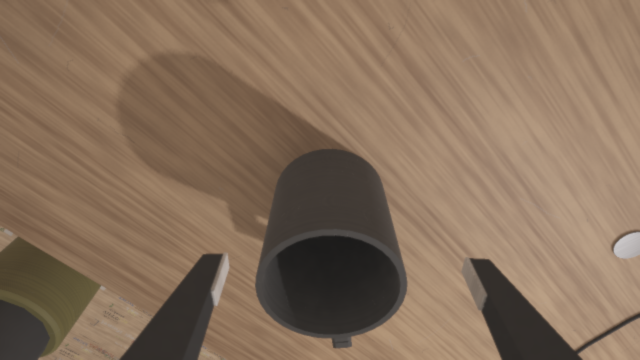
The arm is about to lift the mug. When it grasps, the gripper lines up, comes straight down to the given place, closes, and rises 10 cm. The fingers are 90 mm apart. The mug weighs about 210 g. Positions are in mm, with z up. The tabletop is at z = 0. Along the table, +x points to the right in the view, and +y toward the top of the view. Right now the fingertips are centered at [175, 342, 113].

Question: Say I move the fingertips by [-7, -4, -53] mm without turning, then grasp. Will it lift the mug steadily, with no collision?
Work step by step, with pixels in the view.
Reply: Open fingertips: [239, 194] and [414, 197]
Their height above the table: 60 mm
Way in: clear.
The fingers overlap it by 25 mm from their tips.
They meet a corner or a slope.
That's too steep for friction to hold.
Answer: No.

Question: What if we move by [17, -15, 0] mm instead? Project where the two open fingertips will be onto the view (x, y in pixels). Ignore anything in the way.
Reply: [275, 287] and [498, 291]

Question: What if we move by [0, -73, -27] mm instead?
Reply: [256, 325] and [420, 329]

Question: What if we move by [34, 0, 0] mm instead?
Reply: [317, 260] and [552, 264]
